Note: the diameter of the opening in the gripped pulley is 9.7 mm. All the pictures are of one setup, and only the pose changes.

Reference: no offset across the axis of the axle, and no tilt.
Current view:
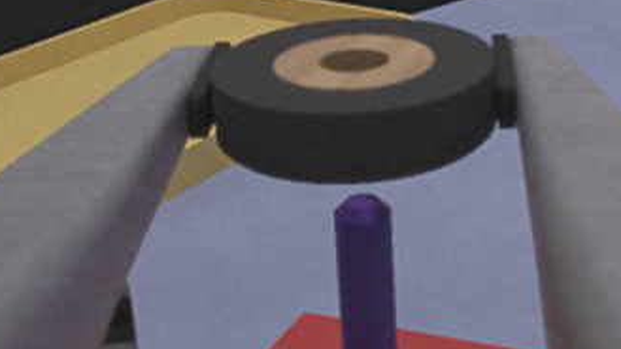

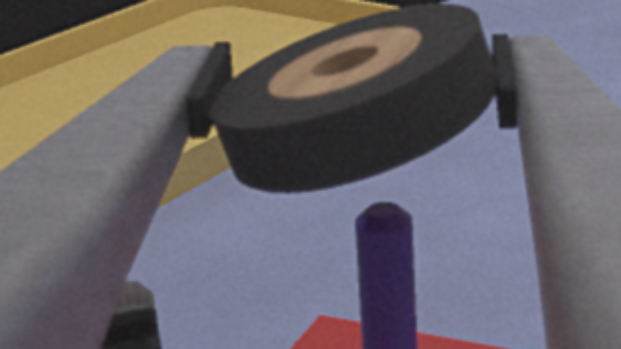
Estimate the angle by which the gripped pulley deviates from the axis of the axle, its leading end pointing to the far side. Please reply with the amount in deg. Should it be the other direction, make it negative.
-2.2
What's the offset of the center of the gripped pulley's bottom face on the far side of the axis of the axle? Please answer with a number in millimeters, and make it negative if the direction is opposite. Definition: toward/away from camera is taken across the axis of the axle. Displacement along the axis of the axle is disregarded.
0.3
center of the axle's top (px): (383, 209)
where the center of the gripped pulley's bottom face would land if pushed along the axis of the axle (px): (372, 208)
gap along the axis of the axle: 12.7 mm

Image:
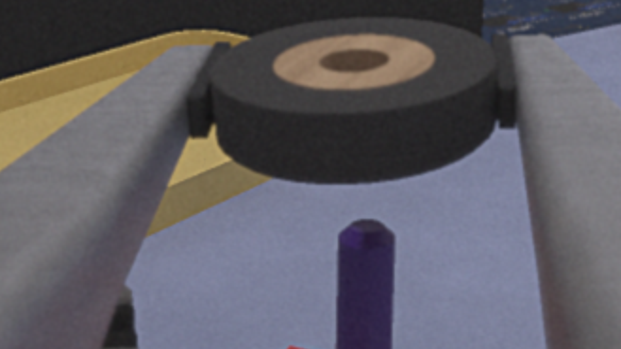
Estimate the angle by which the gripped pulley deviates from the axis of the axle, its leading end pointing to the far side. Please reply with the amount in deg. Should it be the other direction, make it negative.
3.1
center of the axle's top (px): (367, 225)
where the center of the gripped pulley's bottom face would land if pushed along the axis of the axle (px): (355, 225)
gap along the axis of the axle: 14.5 mm

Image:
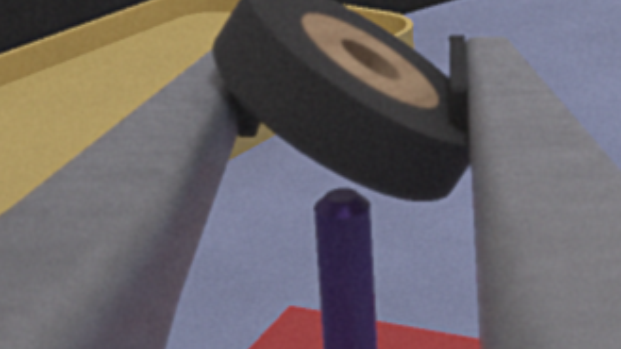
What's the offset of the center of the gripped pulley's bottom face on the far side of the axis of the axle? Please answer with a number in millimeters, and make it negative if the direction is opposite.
-4.6
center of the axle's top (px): (341, 194)
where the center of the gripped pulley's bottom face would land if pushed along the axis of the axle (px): (338, 209)
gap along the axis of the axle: 13.9 mm

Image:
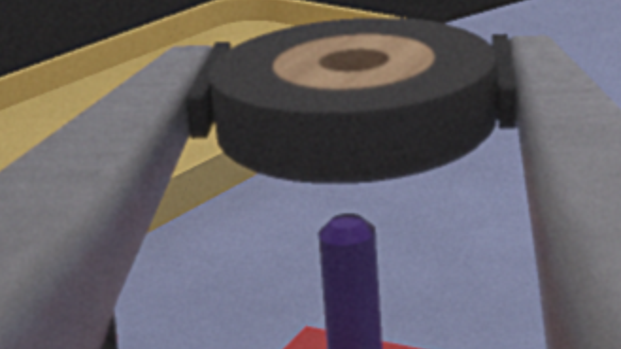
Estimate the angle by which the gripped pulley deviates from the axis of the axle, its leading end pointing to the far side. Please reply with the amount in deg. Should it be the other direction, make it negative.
0.0
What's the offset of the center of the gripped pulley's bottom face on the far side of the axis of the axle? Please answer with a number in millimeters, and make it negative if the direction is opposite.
-1.1
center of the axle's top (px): (346, 220)
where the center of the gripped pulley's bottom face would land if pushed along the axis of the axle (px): (364, 222)
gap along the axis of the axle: 14.5 mm

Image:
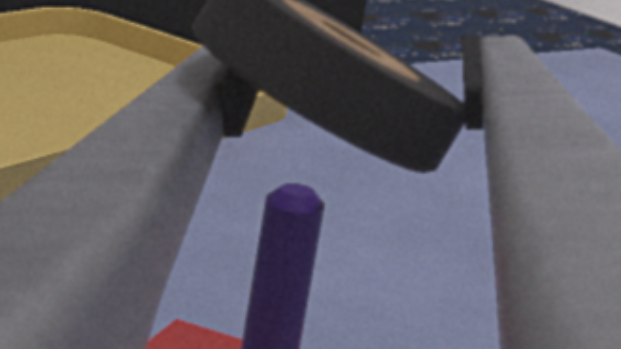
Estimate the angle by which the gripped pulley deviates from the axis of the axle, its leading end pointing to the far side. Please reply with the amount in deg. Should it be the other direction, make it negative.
-8.6
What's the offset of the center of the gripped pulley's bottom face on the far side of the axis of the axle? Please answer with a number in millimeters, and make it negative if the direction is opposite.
1.4
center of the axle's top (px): (297, 189)
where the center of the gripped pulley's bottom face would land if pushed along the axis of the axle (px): (299, 186)
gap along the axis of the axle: 12.5 mm

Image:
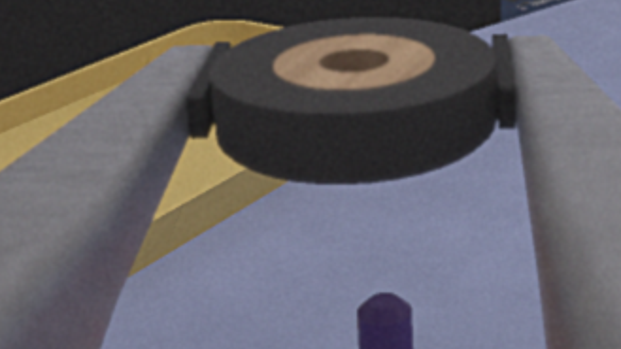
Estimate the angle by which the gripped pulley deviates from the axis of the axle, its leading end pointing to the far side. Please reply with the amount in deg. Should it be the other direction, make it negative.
0.0
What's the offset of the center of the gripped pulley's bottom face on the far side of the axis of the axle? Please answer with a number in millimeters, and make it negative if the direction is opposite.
-1.7
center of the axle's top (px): (383, 300)
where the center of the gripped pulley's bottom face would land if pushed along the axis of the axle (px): (367, 307)
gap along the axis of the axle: 28.1 mm

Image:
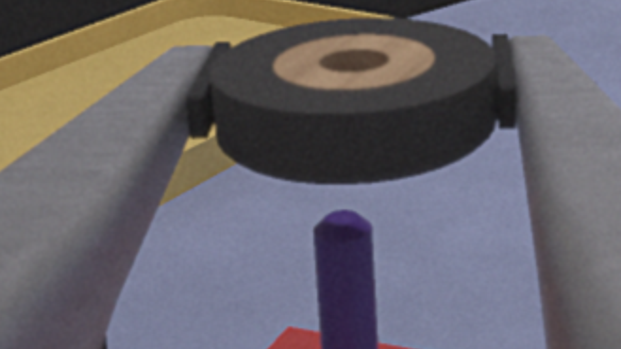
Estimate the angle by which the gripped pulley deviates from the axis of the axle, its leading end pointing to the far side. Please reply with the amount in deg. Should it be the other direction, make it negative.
0.0
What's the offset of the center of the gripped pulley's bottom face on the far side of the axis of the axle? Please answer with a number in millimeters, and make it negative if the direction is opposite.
4.0
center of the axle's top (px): (342, 217)
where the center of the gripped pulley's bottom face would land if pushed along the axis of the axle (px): (362, 203)
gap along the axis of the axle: 11.4 mm
